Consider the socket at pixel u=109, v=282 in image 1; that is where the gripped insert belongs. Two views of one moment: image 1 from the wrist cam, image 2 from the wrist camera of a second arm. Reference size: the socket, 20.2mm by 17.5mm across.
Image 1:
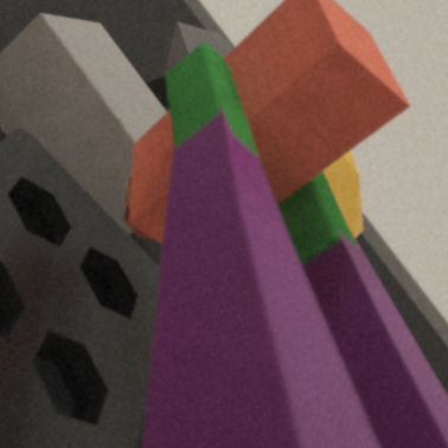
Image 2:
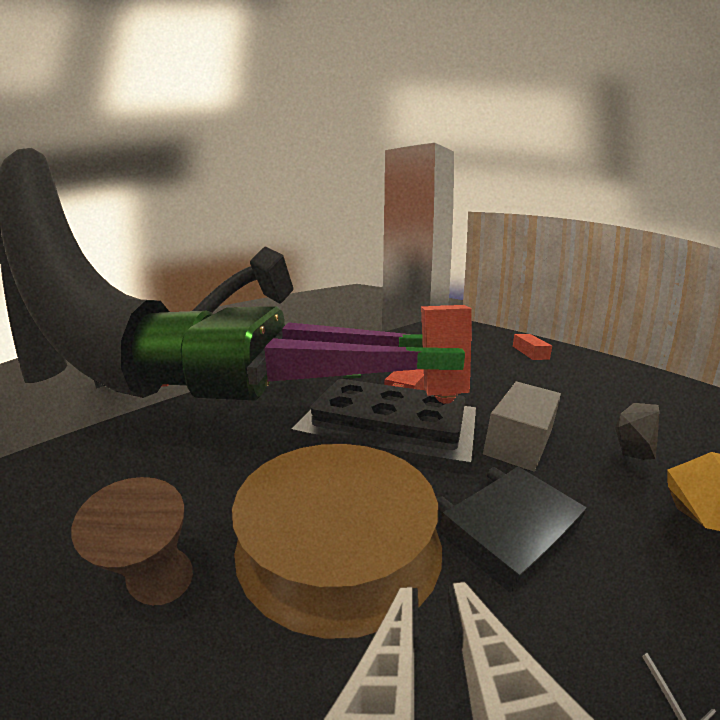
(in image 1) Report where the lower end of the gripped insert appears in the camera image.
(137, 222)
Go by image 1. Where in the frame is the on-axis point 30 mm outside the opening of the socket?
(203, 211)
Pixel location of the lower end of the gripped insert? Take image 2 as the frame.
(446, 401)
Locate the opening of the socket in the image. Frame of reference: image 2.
(429, 415)
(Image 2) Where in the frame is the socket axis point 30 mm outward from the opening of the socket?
(433, 377)
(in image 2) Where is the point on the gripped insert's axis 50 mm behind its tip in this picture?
(446, 332)
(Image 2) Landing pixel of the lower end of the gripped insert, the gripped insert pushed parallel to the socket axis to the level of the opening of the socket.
(444, 414)
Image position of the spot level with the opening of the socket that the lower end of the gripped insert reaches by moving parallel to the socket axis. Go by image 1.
(105, 247)
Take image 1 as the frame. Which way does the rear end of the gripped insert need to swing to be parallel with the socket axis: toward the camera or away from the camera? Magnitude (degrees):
Away, 6°
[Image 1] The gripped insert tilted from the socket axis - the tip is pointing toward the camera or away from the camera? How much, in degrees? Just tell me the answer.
Away, 6°
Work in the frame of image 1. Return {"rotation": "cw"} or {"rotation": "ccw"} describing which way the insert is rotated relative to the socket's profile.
{"rotation": "ccw"}
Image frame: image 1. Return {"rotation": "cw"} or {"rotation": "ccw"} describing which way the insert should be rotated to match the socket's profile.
{"rotation": "cw"}
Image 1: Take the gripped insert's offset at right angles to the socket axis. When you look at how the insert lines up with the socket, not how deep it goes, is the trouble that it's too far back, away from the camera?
Yes
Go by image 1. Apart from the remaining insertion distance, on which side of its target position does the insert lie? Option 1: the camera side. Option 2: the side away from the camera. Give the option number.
2
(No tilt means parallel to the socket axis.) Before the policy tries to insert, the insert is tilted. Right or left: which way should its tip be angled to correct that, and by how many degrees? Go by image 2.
Left, 5 degrees
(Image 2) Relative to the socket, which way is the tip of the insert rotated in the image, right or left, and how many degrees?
Right, 5 degrees
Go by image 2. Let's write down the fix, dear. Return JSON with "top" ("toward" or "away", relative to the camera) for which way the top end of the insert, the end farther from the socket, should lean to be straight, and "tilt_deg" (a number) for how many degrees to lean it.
{"top": "toward", "tilt_deg": 4}
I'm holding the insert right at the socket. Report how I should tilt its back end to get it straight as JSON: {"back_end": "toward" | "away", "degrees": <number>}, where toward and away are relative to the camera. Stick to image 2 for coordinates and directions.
{"back_end": "toward", "degrees": 4}
